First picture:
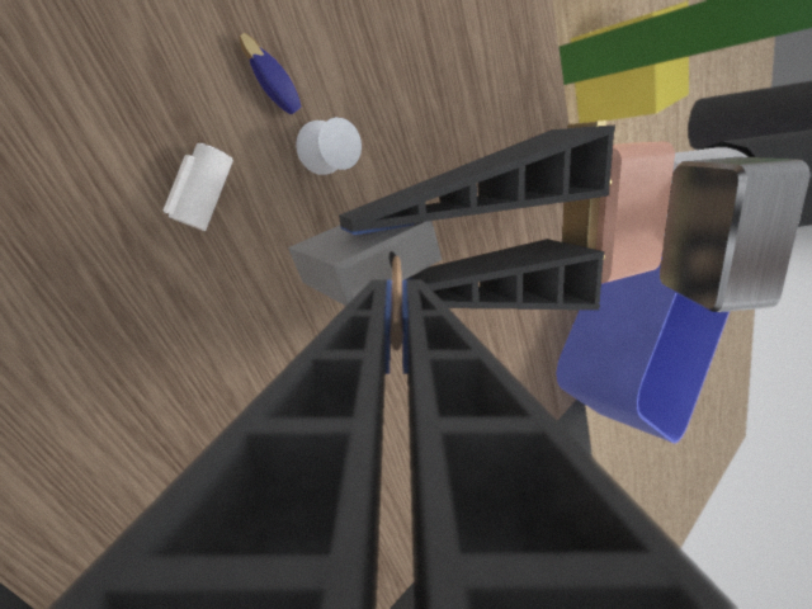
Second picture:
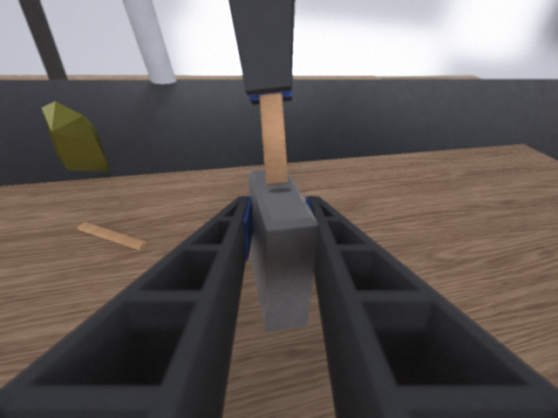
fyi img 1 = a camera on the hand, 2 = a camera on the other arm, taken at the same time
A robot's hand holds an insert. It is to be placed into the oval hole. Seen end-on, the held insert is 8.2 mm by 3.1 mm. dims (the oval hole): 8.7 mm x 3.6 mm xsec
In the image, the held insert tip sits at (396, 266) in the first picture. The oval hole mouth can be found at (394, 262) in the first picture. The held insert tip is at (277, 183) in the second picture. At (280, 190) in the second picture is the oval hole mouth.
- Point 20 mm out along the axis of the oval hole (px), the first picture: (425, 271)
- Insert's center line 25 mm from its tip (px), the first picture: (396, 294)
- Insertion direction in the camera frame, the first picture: [-0.54, -0.23, 0.81]
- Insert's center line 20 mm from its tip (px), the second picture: (273, 129)
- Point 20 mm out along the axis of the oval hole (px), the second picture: (281, 137)
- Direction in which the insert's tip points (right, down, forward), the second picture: [0.07, 1.00, -0.01]
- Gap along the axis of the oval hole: 2.5 mm
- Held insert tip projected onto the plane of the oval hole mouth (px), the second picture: (276, 189)
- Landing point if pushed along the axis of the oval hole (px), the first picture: (393, 265)

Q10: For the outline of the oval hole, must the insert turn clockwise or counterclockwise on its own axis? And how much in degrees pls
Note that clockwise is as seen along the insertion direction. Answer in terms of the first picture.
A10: 17 degrees counterclockwise

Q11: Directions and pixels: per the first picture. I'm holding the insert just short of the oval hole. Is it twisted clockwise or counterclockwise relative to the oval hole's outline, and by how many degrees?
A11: Clockwise, 17 degrees.

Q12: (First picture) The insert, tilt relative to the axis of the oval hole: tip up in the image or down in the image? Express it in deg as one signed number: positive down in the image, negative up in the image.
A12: -19

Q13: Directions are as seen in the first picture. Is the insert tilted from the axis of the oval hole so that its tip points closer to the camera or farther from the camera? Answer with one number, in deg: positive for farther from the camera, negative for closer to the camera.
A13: 27

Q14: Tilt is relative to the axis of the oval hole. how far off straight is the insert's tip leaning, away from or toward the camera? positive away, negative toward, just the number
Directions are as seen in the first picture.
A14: +27°

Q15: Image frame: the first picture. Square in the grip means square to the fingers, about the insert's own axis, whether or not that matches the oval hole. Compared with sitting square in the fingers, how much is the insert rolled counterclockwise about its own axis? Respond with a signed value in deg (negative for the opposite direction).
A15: 0

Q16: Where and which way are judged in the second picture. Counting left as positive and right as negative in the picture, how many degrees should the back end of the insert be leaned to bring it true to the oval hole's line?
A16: -6°

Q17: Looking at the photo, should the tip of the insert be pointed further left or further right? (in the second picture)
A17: It should be pointed further left.

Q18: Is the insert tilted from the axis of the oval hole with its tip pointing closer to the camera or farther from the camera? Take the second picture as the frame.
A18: Closer

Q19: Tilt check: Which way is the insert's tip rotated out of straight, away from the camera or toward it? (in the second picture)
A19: The tip is rotated 32° toward the camera.
